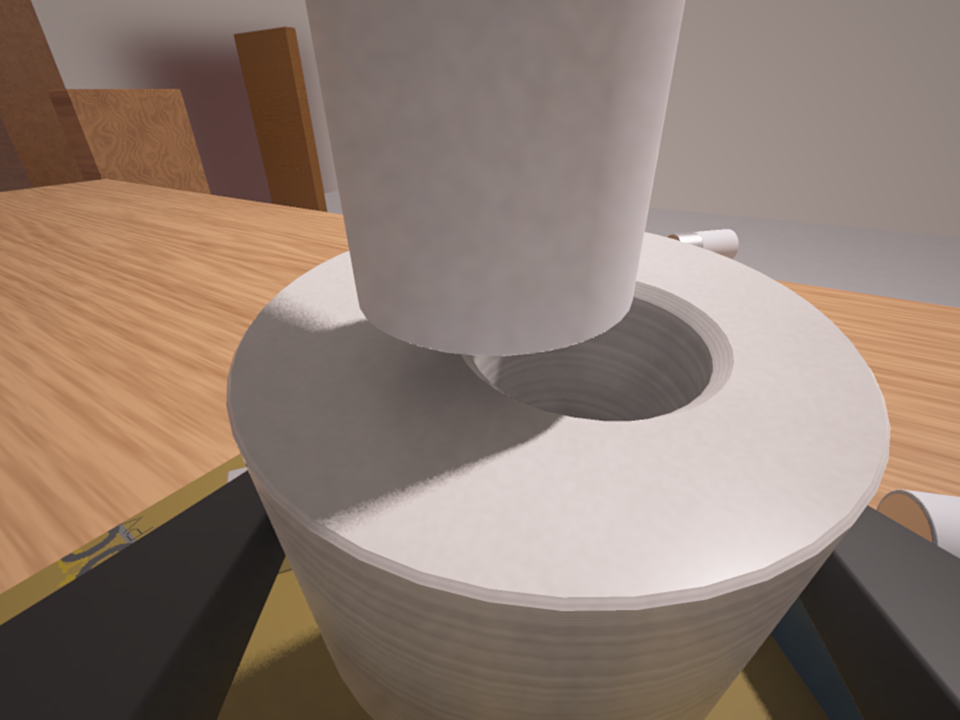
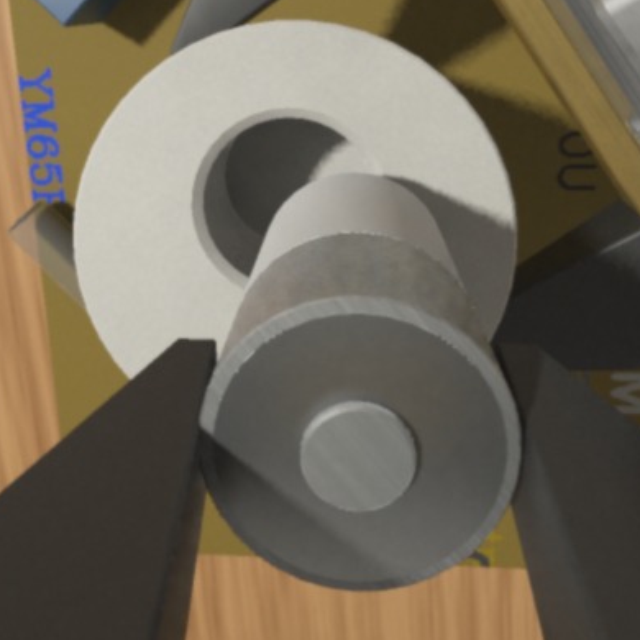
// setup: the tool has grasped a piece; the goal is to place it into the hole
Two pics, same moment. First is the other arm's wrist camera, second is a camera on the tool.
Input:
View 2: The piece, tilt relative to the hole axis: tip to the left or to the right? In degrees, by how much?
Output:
right, 2 degrees
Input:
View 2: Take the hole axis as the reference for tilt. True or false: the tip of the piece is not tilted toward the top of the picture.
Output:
False
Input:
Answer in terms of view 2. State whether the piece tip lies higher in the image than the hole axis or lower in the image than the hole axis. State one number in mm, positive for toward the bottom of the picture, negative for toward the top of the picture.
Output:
6.4
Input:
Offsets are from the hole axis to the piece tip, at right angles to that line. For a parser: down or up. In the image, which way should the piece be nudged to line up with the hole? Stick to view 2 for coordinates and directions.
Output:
up
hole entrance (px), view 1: [588, 329]
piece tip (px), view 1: [493, 287]
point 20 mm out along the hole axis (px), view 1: [617, 136]
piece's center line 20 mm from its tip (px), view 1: [493, 39]
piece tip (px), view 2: [353, 260]
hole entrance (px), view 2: [289, 206]
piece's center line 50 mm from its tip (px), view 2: [357, 452]
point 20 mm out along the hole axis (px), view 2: [283, 237]
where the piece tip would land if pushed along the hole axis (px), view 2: [351, 247]
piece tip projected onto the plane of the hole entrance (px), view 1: [493, 348]
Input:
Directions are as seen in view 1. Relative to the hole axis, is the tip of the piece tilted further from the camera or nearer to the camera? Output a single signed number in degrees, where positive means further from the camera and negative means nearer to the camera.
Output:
-3
